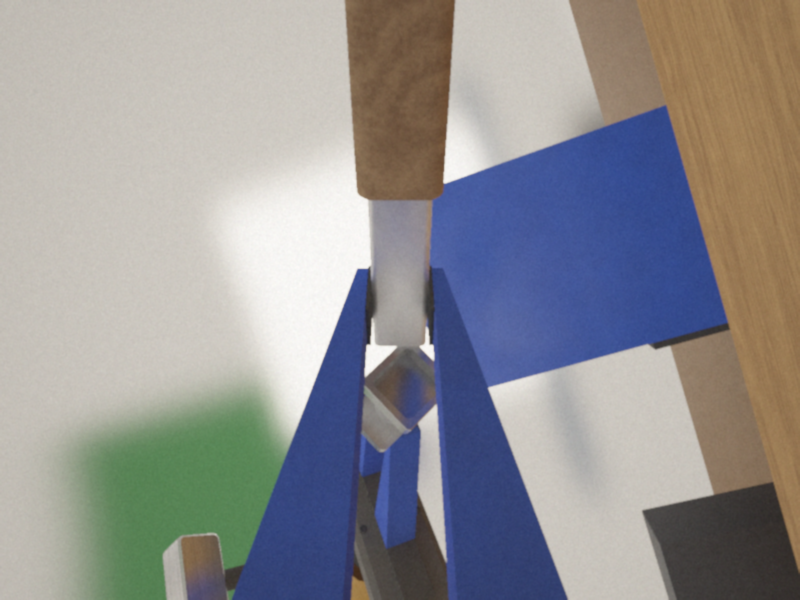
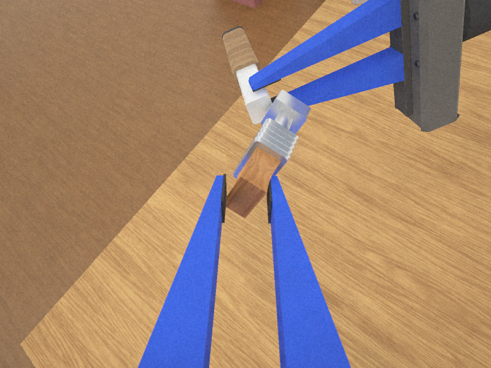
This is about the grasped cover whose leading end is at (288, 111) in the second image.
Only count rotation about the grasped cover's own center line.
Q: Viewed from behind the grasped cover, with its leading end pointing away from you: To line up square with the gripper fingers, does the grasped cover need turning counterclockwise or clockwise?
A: counterclockwise
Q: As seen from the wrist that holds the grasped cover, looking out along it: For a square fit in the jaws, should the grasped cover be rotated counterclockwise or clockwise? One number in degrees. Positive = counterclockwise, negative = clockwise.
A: +24.6
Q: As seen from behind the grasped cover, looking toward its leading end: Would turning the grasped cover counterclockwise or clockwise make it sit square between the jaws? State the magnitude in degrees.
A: counterclockwise, 24.6 degrees
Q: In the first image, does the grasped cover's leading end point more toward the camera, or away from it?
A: toward
